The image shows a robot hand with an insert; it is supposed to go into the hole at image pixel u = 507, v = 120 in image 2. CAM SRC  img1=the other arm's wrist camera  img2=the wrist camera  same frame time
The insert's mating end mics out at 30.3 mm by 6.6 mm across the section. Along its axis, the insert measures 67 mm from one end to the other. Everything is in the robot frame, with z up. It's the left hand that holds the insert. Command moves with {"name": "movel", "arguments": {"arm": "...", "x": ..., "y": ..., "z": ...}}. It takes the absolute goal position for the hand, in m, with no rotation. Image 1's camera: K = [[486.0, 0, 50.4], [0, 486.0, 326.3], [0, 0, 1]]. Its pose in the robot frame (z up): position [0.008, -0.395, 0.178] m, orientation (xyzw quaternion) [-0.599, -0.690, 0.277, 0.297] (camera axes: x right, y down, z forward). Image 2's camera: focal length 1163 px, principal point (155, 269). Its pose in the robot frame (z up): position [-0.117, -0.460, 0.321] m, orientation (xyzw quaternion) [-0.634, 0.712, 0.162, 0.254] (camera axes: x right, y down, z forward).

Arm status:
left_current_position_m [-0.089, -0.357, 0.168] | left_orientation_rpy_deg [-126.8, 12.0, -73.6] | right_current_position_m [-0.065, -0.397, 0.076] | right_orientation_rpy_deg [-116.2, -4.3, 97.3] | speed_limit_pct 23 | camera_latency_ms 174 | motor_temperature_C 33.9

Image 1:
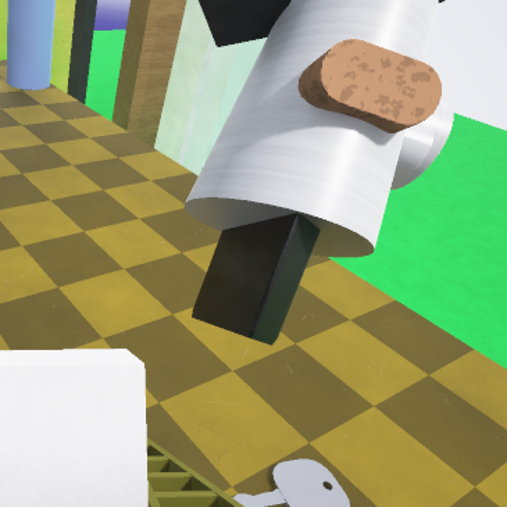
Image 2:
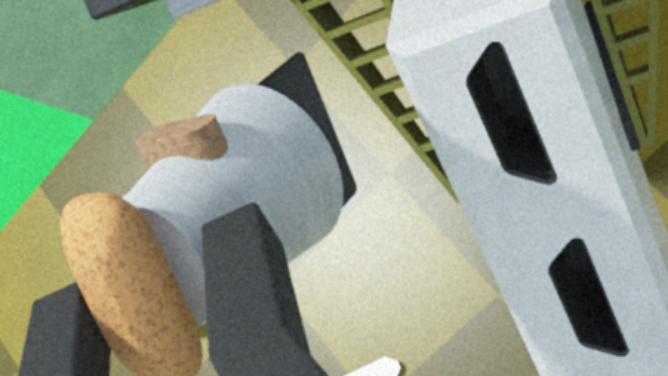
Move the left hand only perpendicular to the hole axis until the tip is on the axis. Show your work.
Now at [-0.089, -0.357, 0.168]
Move by [-0.005, -0.032, -0.012]
x: -0.089 - 0.005 = -0.094
y: -0.357 - 0.032 = -0.389
z: 0.168 - 0.012 = 0.156
=> {"name": "movel", "arguments": {"arm": "left", "x": -0.094, "y": -0.389, "z": 0.156}}
